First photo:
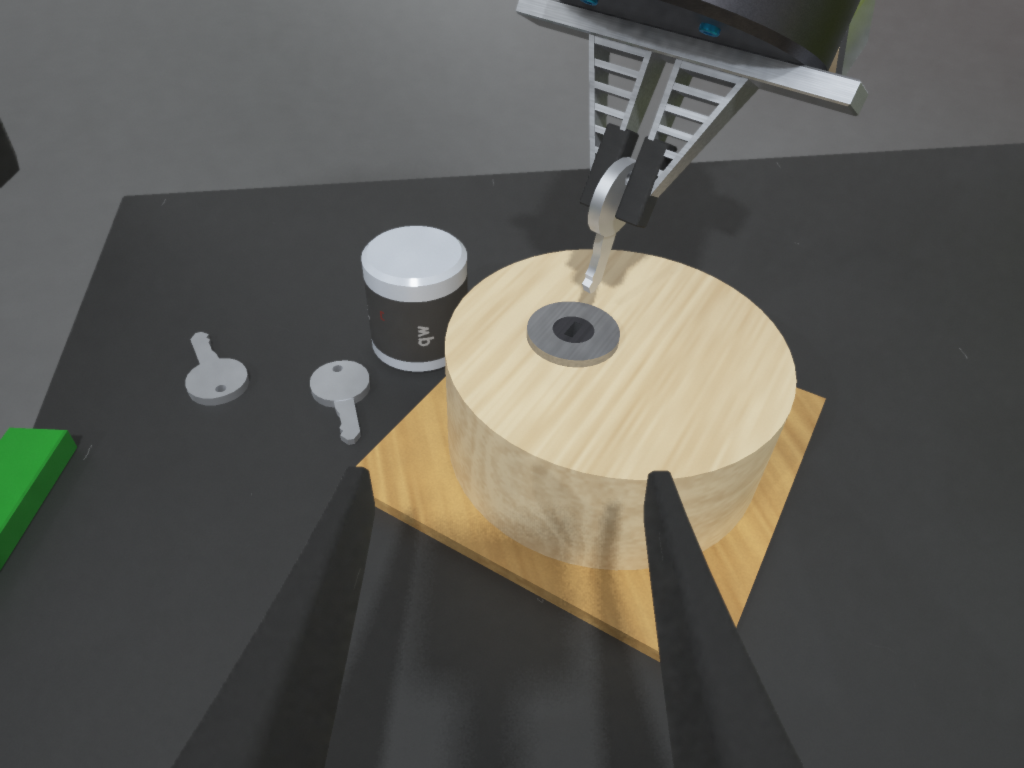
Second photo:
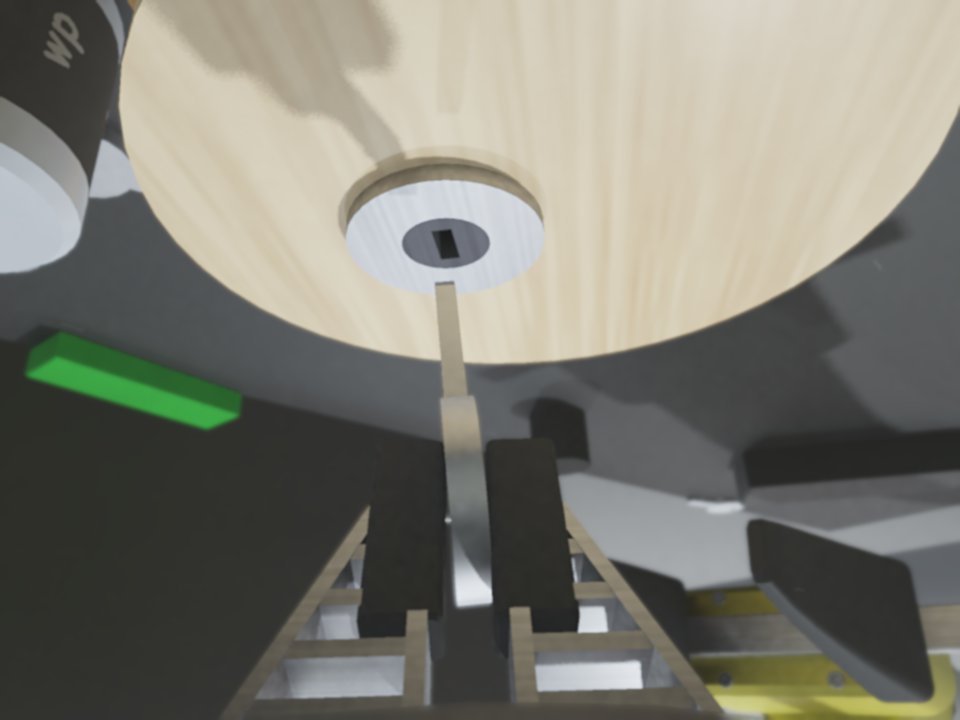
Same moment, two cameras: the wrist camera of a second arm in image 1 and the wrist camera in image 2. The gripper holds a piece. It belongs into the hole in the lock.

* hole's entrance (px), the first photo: (573, 329)
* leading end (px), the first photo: (588, 290)
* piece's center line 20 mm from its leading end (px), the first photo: (606, 233)
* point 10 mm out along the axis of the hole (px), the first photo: (576, 304)
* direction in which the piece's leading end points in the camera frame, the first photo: [-0.19, 0.77, 0.61]
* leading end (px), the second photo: (444, 286)
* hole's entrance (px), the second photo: (446, 244)
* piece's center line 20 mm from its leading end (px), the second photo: (456, 412)
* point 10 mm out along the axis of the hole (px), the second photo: (447, 302)
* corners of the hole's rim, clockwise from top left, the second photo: (431, 230), (451, 228), (460, 257), (441, 259)
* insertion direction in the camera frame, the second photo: [-0.04, -0.90, 0.43]
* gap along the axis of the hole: 11.4 mm
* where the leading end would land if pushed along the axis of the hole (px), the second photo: (443, 217)
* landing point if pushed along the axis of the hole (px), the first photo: (585, 319)

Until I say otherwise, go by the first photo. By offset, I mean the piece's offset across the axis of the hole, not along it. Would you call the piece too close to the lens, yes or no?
No

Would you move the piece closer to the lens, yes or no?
Yes

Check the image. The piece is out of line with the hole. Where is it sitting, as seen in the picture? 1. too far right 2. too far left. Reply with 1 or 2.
1

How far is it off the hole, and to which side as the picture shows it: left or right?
3.3 mm to the right

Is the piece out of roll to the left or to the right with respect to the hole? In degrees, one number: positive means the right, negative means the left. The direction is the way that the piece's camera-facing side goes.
-9

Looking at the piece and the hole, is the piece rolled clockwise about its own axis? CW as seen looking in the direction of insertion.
yes

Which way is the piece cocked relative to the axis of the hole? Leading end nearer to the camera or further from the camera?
nearer

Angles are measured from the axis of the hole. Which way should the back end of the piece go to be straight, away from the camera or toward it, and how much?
Toward the camera, 6 degrees.

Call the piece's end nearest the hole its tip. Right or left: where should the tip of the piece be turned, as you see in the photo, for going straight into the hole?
right

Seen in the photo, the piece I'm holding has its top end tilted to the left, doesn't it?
No
